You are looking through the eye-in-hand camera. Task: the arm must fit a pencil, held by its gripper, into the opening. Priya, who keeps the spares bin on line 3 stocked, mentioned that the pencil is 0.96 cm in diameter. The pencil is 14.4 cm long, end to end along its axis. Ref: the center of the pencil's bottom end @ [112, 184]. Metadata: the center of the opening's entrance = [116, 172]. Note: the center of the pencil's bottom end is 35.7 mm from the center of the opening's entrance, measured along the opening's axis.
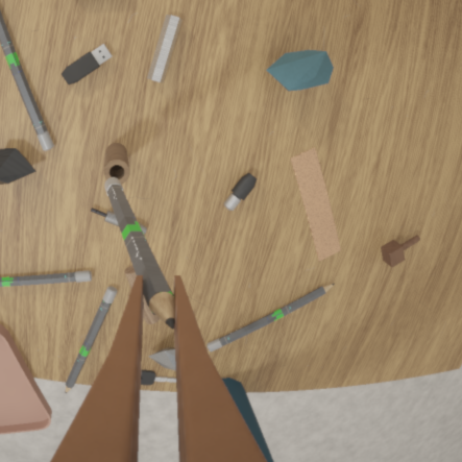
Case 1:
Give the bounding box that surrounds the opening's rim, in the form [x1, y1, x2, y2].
[109, 164, 124, 179]
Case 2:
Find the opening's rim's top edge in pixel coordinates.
[116, 164]
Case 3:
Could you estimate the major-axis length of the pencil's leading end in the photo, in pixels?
13
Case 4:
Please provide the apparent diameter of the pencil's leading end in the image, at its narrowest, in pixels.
12
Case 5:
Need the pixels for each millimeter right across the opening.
1.5
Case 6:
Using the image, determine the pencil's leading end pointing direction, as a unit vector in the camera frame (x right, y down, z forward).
[-0.22, -0.21, 0.95]
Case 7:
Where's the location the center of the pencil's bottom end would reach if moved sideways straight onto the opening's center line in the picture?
[117, 187]
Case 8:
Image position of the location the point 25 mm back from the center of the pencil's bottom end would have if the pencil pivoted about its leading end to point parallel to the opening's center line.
[112, 198]
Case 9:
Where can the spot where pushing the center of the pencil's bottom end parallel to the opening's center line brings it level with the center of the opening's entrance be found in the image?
[112, 169]
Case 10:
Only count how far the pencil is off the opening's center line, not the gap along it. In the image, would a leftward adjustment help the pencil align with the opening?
No
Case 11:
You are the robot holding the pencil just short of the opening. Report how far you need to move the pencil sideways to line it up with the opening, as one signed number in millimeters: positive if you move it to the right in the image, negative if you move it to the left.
+3.0 mm
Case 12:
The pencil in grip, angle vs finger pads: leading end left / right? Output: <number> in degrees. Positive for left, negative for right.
+13
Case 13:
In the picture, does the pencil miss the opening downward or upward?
It misses upward in the picture.
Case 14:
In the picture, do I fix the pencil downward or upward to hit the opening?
Fix it downward in the picture.
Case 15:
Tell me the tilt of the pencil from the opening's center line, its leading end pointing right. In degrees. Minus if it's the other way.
-7
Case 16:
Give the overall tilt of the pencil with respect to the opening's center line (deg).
7
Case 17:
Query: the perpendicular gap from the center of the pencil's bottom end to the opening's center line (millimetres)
3.6
